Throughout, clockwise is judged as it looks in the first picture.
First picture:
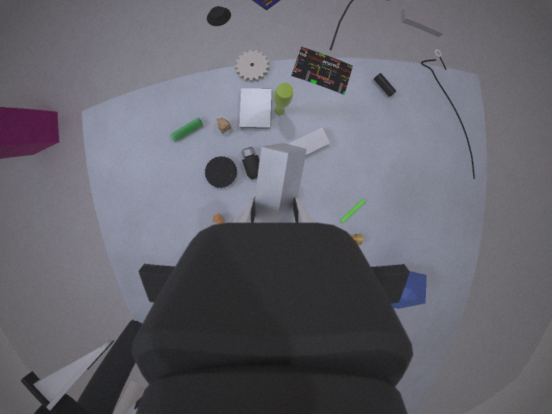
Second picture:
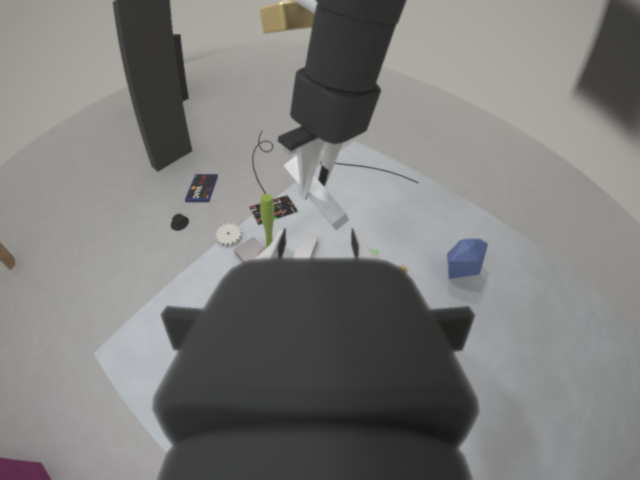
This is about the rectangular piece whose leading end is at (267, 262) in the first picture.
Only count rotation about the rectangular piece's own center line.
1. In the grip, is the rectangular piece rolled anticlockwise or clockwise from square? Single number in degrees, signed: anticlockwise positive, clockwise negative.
-30
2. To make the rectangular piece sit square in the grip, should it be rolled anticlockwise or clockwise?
anticlockwise
